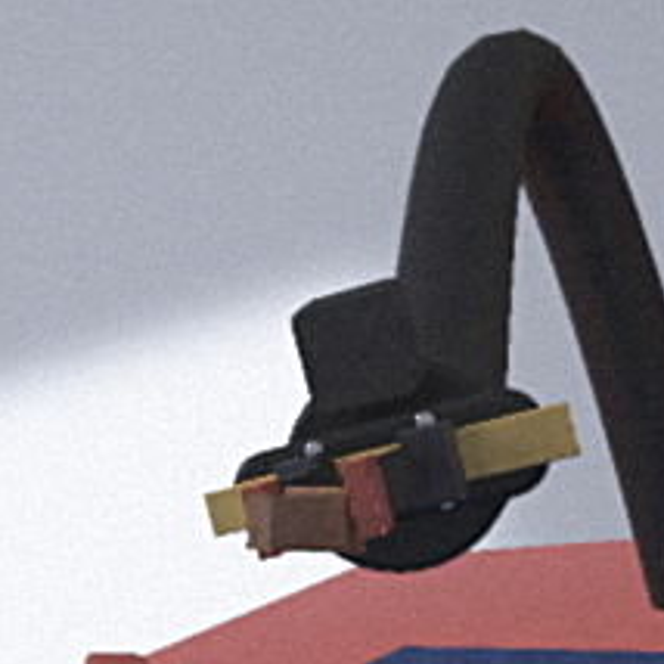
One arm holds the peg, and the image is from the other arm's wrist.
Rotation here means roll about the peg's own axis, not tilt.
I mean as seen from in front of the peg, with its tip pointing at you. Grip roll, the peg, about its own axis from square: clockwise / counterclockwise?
Clockwise
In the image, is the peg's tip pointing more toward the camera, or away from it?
Toward
